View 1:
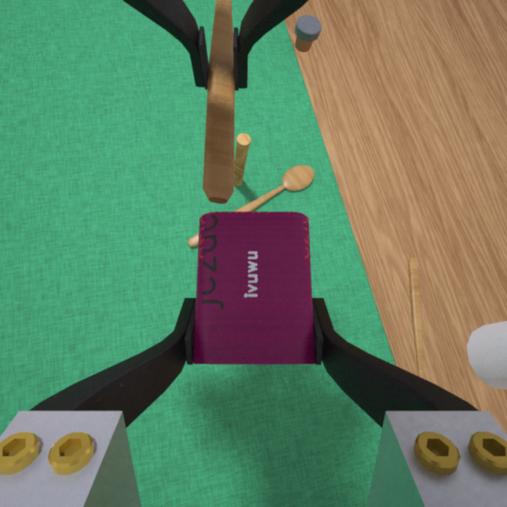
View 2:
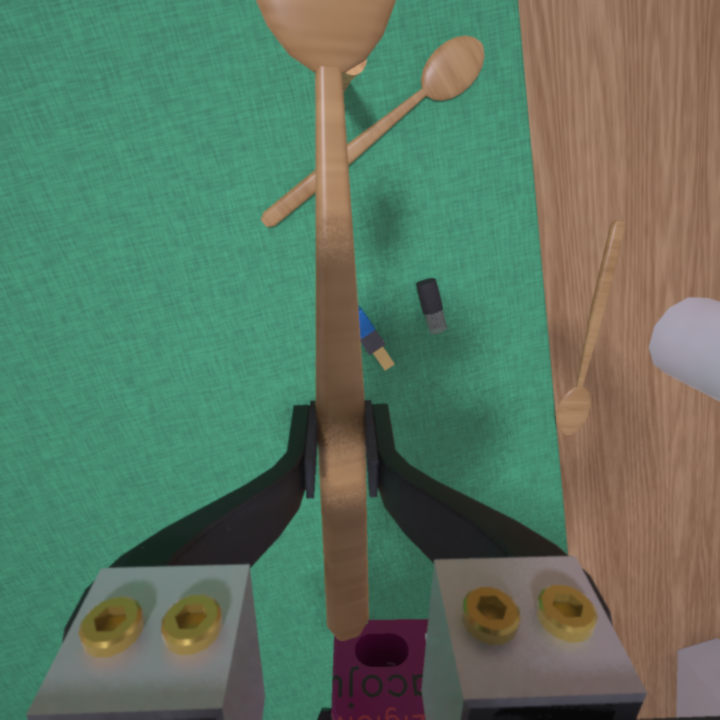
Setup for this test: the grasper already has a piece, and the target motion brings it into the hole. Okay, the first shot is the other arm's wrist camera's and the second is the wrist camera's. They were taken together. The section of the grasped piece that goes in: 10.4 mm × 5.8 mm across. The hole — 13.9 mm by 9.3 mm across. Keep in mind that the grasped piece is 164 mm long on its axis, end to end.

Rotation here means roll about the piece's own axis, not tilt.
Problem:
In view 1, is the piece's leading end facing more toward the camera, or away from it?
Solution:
Toward

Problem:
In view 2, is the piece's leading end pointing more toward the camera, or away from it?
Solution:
Away

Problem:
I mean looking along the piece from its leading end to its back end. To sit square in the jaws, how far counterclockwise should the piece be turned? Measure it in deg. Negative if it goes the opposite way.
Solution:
+17.9
